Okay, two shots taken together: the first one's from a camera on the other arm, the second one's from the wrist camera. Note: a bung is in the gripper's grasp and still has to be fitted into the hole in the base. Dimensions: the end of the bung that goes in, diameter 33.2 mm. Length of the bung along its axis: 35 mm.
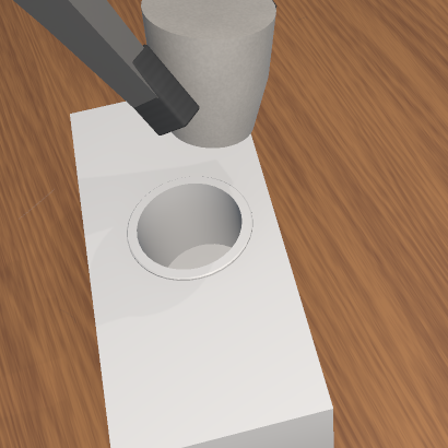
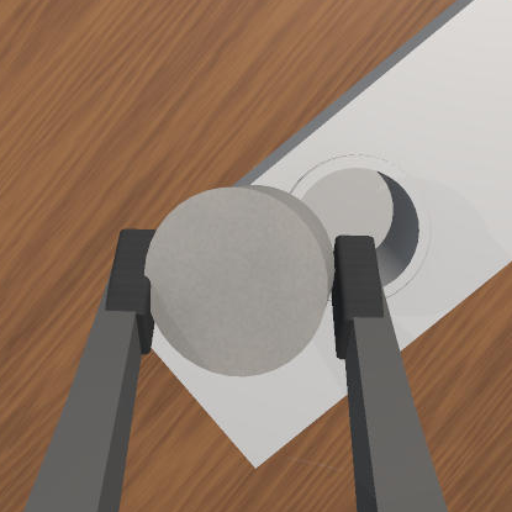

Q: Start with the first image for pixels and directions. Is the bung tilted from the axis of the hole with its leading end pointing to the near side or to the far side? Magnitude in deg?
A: Near side, 9 degrees
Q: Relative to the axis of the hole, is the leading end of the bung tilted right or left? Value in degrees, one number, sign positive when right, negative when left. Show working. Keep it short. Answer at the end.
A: Leading end at (211, 122)
30 mm back along its center line: (209, 24)
If it were straight, that would be at (192, 37)
The difference has a component of 21.1 px right
At about 3.77 px/mm, that's 21.1 / 3.77 = 5.6 mm
Its back end leans asin(5.6 / 30) = 11° that way, so its leading end points left
=> -11
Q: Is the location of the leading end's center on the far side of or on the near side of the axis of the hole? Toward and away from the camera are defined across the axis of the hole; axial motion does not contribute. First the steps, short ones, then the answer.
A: The first image: leading end at (211, 122), hole at (189, 224)
The second image: leading end at (273, 249), hole at (355, 231)
Let g be the gap along the axis, d the offset away from the first image's camera, and s the offset to the right in the first image
s ≈ 14.9 mm
In the first image it looks 27.2 mm out along the axis: 0.62 g + 0.78 d - 0.04 s = 27.2
In the second image it looks -17.8 mm across the axis (right is positive): -1.0 d - 0.05 s = -17.8
Solving: g = 23.4 mm, d = 17.1 mm
=> Far side
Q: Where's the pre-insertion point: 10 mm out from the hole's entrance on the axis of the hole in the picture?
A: (182, 205)
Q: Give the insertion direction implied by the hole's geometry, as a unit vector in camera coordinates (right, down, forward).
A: [0.06, 0.46, 0.88]
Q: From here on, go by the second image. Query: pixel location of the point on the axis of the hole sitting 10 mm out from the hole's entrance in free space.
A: (361, 238)
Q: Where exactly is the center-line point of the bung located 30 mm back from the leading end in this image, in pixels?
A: (240, 276)
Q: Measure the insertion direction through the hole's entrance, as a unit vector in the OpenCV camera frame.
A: [-0.02, -0.06, 1.00]
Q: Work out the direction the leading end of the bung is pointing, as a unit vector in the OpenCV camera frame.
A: [0.22, -0.02, 0.97]
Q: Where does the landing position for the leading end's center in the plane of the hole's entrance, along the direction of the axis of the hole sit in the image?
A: (271, 231)
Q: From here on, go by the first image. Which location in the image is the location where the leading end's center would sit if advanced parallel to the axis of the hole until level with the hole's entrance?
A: (222, 174)
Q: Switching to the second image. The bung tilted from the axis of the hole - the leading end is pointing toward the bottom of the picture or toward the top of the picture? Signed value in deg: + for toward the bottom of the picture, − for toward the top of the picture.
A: 2
